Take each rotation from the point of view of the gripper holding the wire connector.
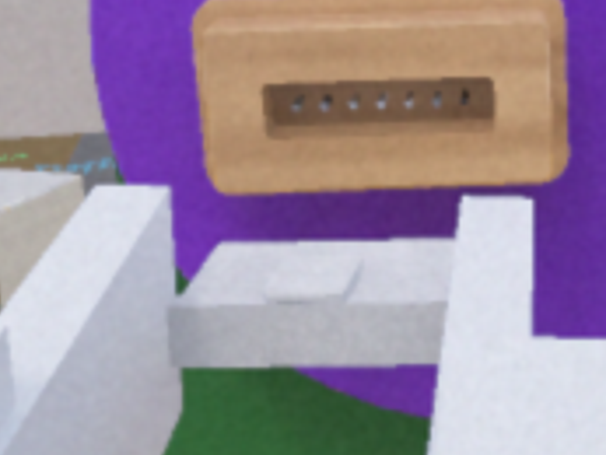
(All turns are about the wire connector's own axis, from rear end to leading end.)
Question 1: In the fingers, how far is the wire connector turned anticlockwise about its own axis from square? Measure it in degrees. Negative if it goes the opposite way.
5
